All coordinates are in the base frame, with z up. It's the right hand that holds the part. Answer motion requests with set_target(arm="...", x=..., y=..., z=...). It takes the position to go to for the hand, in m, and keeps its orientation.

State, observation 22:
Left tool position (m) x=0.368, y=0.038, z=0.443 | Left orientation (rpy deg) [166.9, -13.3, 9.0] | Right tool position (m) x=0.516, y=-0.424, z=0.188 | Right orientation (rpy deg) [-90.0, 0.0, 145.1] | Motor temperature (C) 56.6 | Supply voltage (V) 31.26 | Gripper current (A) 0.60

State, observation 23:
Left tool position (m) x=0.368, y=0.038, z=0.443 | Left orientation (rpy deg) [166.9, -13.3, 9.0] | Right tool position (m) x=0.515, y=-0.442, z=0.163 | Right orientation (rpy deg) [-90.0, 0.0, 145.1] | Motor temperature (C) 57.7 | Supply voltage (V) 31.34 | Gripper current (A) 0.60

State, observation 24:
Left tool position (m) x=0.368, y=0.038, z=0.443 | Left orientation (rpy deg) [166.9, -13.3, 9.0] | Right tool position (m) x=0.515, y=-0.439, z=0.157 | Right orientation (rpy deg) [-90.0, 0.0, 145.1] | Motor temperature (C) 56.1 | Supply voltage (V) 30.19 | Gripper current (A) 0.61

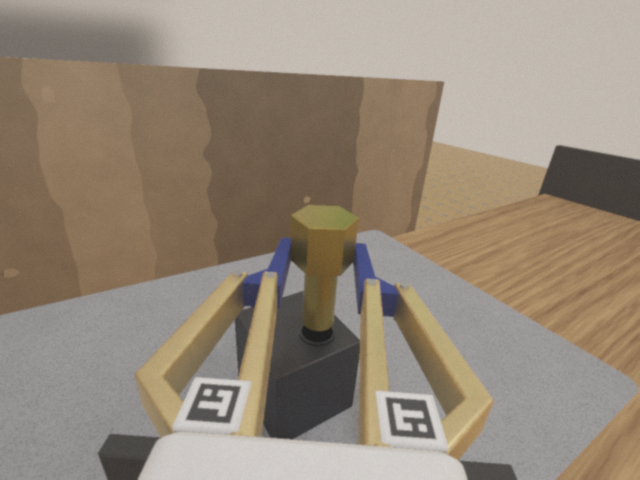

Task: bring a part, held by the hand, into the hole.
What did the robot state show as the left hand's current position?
x=0.368, y=0.038, z=0.443
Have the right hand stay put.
set_target(arm="right", x=0.515, y=-0.439, z=0.157)
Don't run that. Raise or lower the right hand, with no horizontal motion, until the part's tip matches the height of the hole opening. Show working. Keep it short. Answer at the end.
Now at x=0.515, y=-0.439, z=0.157
Move by x=0.000, y=0.000, z=-0.009
x: 0.515 + 0.000 = 0.515
y: -0.439 + 0.000 = -0.439
z: 0.157 - 0.009 = 0.148
Answer: set_target(arm="right", x=0.515, y=-0.439, z=0.148)
